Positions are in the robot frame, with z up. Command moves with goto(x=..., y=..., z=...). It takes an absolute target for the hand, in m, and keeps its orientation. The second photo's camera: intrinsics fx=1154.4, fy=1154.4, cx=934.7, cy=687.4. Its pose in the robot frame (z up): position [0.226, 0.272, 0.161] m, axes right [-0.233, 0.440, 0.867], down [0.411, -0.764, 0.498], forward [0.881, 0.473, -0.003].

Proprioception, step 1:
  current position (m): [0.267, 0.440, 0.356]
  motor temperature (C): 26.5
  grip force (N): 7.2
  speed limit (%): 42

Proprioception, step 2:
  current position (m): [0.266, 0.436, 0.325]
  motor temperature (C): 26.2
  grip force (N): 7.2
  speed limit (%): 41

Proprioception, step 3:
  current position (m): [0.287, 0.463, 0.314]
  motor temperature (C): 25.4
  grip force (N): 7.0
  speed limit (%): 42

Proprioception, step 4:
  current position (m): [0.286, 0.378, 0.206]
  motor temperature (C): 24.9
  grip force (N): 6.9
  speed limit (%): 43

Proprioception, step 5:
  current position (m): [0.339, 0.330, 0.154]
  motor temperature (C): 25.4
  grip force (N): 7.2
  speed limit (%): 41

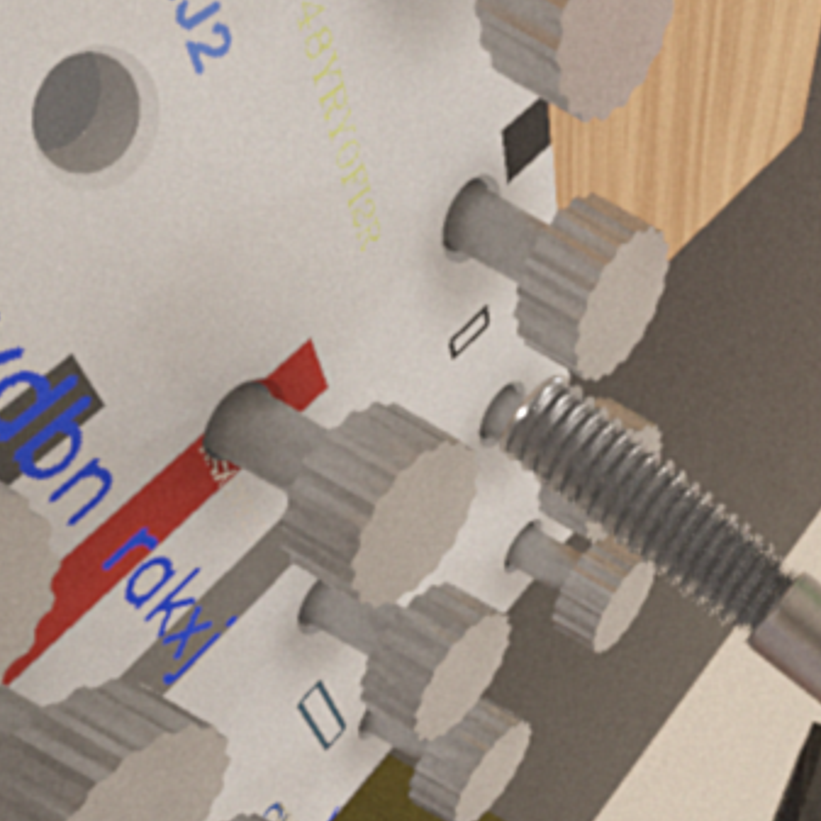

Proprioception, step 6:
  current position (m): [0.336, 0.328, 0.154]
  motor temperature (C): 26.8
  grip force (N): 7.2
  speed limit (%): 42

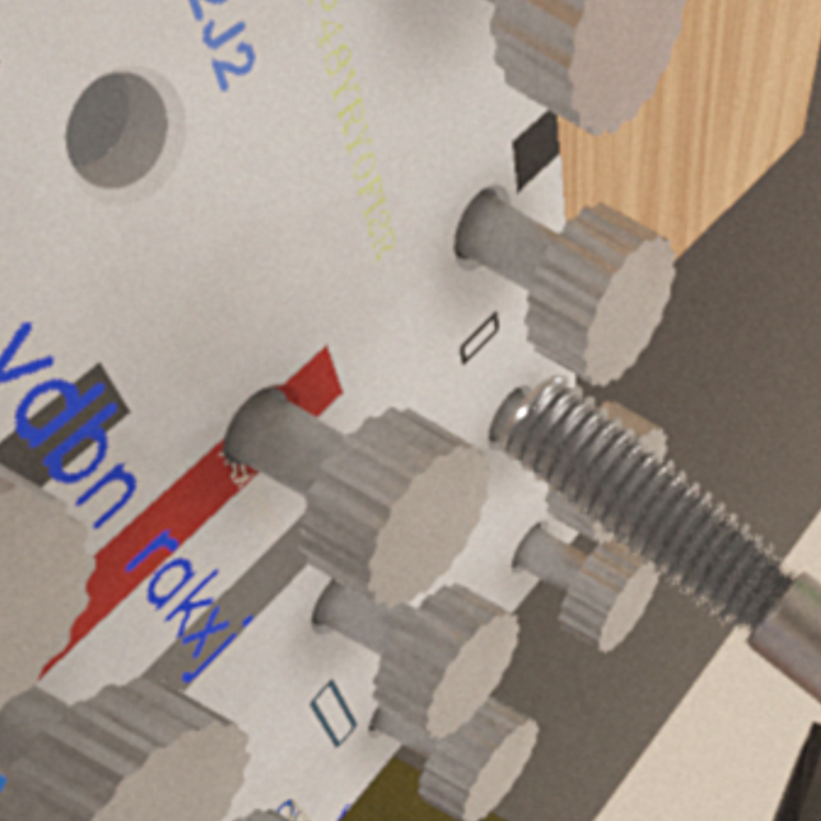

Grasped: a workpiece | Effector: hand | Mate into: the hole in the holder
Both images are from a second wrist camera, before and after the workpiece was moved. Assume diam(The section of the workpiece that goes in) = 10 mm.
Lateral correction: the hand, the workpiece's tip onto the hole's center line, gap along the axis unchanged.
goto(x=0.331, y=0.329, z=0.154)

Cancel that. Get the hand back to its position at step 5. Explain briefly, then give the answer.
Now at [0.336, 0.328, 0.154]
Move by [0.003, 0.002, 0.000]
x: 0.336 + 0.003 = 0.339
y: 0.328 + 0.002 = 0.330
z: 0.154 + 0.000 = 0.154
So: goto(x=0.339, y=0.330, z=0.154)

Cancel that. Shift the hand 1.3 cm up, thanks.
goto(x=0.336, y=0.328, z=0.167)
